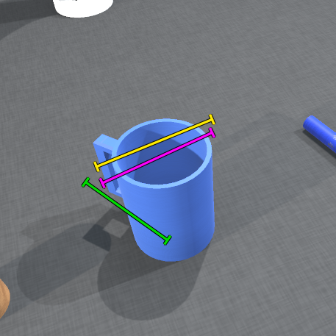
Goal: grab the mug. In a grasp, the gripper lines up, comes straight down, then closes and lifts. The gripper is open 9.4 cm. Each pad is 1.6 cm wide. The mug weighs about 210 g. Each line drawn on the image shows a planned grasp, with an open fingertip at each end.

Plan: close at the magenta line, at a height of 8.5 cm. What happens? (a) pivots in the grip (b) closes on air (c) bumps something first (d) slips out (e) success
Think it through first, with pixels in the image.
Open fingertips: (102, 183) and (212, 132)
Way in: clear.
The fingers overlap it by 0.9 cm from their tips.
Width at the pads: 7.2 cm
Once gripped, the pads press on it head-on.
Weight: about 210 g
Center of mass: (163, 195), 0.3 cm horizontally from the middle of where it's gripped
The pads can hold that.
Answer: e
